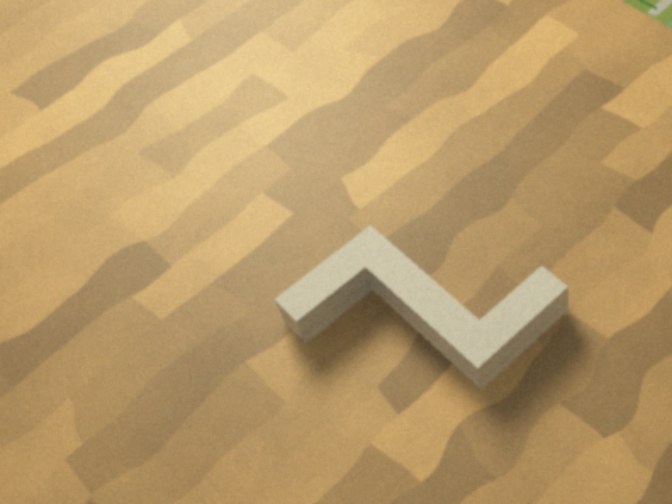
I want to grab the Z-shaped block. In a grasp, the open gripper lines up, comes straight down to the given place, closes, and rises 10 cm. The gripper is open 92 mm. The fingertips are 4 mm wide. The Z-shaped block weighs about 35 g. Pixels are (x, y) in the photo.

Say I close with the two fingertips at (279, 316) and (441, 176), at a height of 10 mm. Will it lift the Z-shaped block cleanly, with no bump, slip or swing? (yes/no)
no
